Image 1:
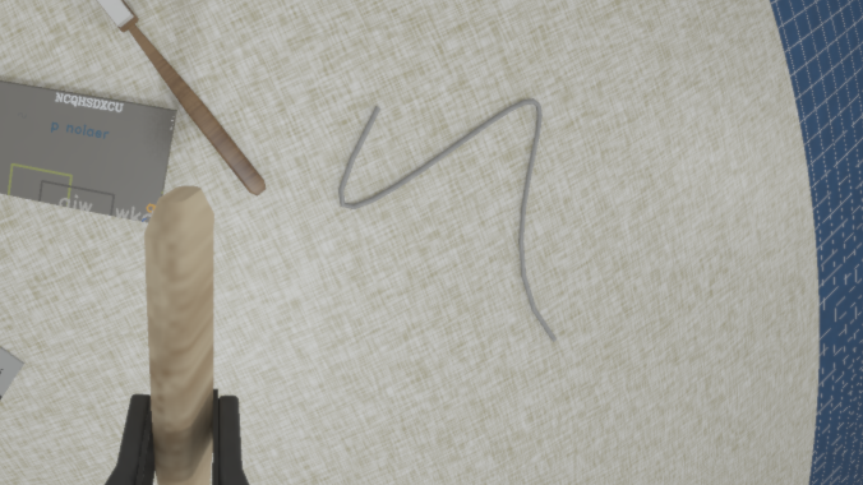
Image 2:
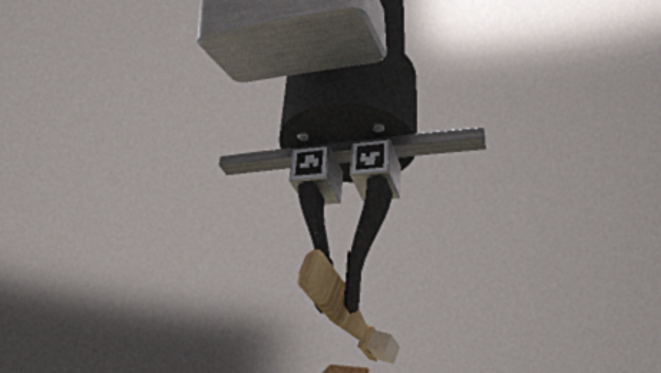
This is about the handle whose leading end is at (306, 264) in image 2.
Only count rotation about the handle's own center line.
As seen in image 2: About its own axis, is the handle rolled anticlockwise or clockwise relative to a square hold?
clockwise
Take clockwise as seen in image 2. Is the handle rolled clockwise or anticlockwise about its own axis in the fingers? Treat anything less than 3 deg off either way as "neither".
clockwise
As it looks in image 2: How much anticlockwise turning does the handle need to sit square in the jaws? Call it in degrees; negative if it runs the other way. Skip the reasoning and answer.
17
